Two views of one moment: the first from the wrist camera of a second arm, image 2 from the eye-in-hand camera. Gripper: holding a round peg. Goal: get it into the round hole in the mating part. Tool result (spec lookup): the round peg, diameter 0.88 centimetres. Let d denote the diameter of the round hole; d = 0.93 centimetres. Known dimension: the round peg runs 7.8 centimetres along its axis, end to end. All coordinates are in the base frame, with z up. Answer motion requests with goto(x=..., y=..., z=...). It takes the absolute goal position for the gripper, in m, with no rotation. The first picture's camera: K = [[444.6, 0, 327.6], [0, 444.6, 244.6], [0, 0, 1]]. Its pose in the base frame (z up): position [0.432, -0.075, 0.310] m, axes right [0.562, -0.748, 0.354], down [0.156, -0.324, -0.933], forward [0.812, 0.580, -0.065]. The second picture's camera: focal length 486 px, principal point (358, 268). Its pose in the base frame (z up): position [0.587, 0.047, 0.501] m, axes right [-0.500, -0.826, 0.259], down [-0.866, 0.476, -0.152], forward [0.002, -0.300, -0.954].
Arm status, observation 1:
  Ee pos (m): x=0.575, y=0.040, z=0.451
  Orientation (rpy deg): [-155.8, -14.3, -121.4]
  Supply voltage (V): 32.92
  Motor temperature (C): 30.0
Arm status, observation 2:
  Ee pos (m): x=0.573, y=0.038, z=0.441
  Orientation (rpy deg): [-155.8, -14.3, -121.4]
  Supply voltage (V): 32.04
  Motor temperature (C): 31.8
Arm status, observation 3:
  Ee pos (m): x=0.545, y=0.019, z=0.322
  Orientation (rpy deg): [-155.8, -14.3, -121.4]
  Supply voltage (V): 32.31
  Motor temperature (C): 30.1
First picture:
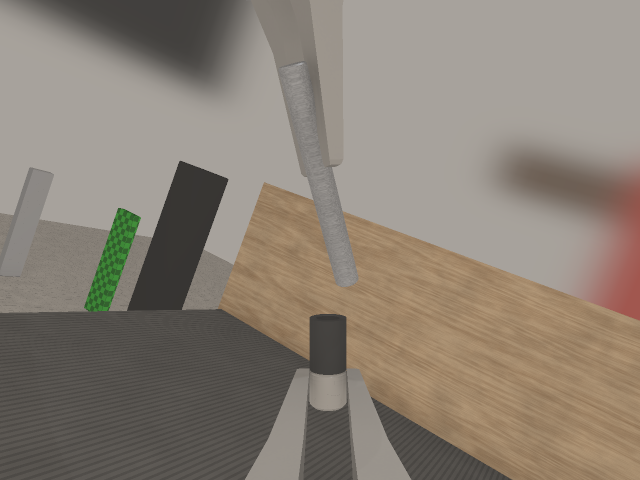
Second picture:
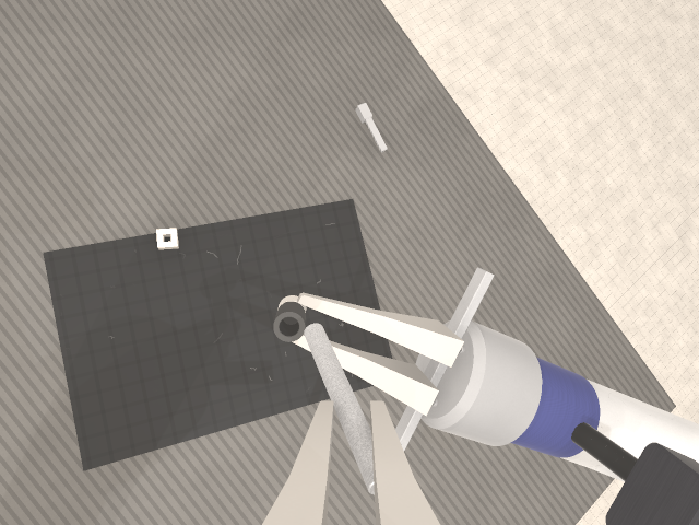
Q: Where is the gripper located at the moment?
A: x=0.545, y=0.019, z=0.322
